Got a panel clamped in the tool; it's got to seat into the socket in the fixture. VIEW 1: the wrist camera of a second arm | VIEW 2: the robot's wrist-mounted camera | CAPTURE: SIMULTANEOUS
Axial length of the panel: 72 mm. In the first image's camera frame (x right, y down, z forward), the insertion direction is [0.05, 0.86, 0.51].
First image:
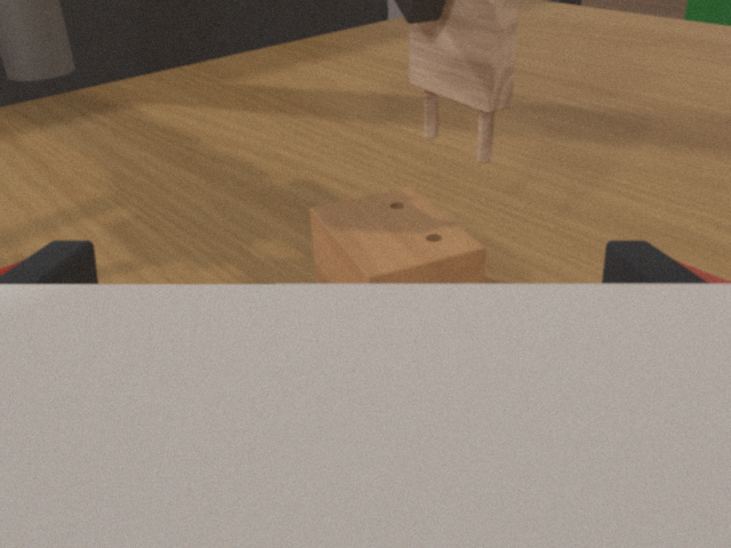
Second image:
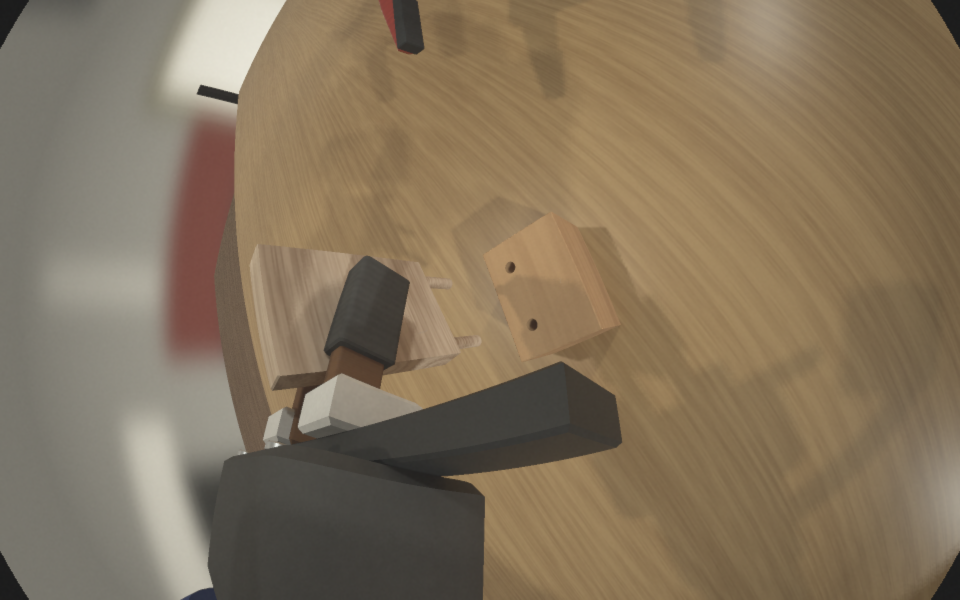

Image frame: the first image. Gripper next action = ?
Twist the panel 10° clockwise, as seen from its rear end. Shift the panel 12.2 mm to the left and 7.0 mm toward the viewer. Then push it straight in.
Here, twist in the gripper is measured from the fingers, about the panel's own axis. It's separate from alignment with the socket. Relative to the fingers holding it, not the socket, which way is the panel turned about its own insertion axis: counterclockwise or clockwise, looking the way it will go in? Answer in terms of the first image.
Counterclockwise
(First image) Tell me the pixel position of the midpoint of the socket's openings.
(414, 221)
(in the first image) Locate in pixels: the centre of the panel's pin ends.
(456, 149)
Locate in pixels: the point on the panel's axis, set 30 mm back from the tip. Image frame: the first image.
(459, 44)
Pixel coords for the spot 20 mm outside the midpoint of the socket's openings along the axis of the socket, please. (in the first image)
(414, 158)
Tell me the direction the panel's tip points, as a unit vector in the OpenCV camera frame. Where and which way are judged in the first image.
[0.04, 0.86, 0.50]
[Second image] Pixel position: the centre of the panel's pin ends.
(463, 311)
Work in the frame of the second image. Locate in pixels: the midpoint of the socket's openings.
(521, 295)
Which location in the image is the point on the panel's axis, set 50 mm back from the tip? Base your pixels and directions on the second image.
(339, 312)
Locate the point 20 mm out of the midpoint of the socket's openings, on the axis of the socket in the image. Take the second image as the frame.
(491, 293)
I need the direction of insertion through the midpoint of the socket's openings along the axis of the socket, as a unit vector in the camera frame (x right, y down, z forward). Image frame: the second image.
[0.60, 0.02, 0.80]
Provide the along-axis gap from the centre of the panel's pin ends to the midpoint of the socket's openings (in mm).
19.9 mm
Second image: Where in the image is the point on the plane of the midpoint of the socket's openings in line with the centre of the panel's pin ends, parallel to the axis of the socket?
(494, 311)
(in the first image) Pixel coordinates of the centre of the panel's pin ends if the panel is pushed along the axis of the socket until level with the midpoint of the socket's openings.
(455, 210)
